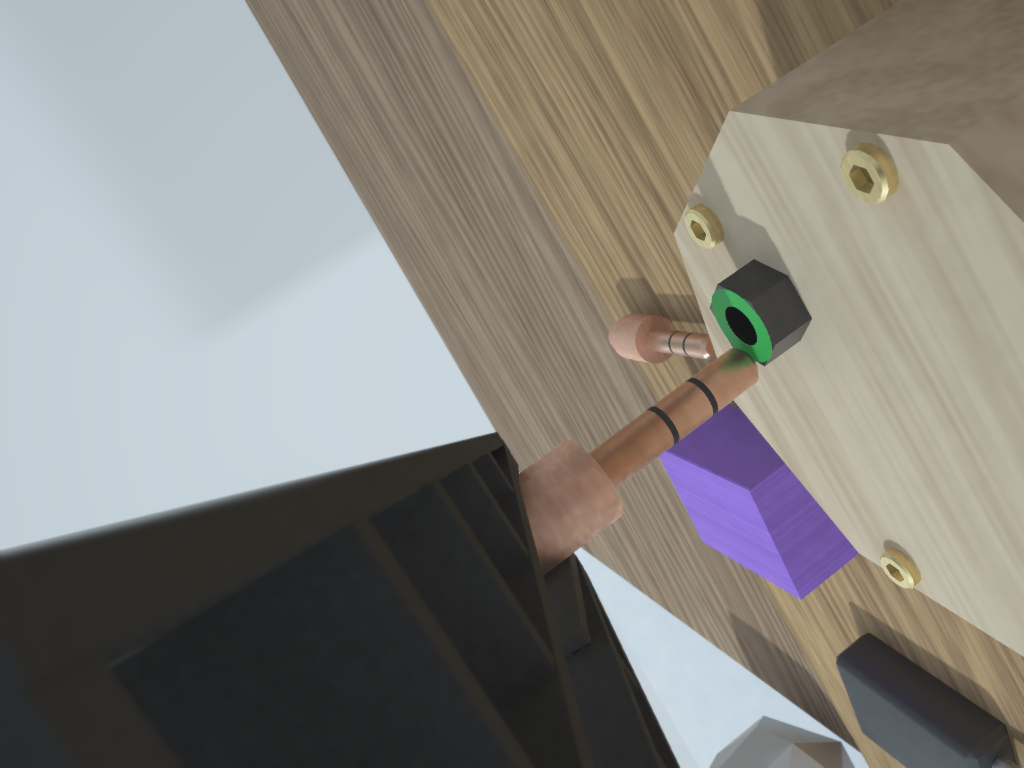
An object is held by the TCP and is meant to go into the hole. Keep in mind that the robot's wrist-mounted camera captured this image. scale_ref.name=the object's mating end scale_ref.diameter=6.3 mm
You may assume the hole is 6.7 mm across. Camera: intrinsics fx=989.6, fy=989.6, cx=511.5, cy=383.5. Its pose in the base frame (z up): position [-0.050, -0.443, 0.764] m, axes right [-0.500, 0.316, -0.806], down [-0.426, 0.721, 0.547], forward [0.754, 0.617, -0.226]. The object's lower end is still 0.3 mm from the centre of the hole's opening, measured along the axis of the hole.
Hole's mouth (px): (741, 325)
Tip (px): (747, 362)
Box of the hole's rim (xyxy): [725, 306, 757, 345]
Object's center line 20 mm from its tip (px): (646, 438)
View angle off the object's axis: 63°
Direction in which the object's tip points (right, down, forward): [0.79, -0.55, 0.27]
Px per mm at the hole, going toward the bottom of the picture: 7.0
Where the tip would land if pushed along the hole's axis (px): (748, 361)
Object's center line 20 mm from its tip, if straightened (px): (643, 437)
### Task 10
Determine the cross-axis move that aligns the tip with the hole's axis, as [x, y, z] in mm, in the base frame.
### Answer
[-0.1, -7.1, 0.0]
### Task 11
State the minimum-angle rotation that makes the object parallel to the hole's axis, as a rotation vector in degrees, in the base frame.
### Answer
[-1, 2, 0]
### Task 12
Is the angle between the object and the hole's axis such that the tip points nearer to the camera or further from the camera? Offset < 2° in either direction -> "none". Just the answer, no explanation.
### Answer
Further
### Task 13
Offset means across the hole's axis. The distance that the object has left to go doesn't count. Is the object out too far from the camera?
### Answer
Yes
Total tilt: 3°
